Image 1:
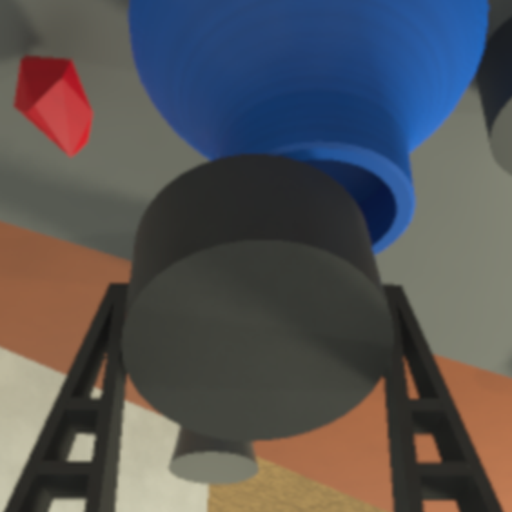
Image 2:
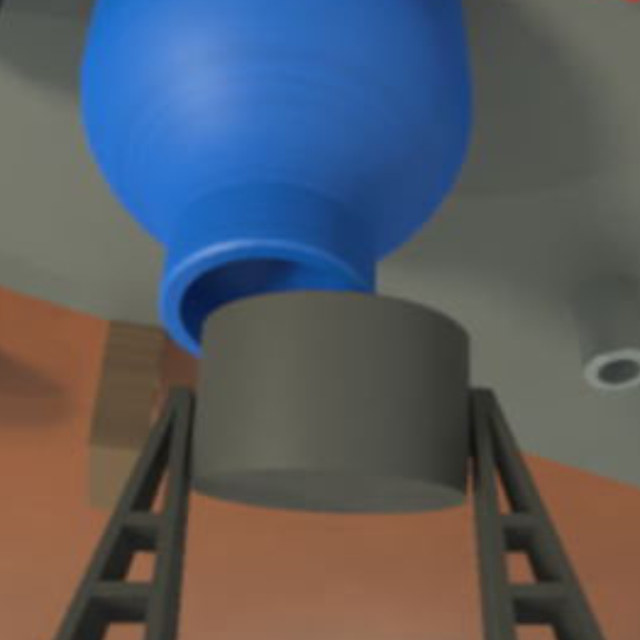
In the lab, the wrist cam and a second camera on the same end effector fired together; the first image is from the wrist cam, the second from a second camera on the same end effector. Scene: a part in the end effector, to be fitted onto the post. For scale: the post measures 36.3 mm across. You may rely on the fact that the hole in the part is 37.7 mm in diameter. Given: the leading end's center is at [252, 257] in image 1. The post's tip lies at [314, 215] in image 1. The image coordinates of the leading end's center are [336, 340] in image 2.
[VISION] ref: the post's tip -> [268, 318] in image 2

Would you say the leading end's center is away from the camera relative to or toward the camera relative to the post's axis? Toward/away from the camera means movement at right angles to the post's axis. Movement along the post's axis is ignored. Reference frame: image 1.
Away
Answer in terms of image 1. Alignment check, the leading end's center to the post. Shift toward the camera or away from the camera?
Toward
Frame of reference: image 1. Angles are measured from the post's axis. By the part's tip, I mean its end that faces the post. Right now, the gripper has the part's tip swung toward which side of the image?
Left
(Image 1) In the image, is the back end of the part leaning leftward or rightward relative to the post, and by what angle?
Rightward, 3°
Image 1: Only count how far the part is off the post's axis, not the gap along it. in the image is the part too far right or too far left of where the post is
too far left
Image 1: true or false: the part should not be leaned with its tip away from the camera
true
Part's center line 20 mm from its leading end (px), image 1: [257, 331]
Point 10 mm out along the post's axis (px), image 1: [316, 260]
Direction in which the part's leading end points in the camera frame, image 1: [-0.06, -0.64, 0.77]
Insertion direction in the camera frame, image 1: [0.00, -0.85, 0.53]
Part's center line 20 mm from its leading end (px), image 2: [330, 463]
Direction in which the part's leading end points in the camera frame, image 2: [0.05, -0.97, 0.24]
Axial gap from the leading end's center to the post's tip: 7.1 mm
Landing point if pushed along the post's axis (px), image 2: [336, 306]
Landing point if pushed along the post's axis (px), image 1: [252, 226]
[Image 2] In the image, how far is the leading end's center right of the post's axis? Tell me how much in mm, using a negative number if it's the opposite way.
11.2
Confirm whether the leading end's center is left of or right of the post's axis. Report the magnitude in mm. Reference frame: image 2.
Right, 11.2 mm
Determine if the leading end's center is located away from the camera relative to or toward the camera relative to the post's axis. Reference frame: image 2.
Toward
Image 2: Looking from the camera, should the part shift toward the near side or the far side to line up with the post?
Far side
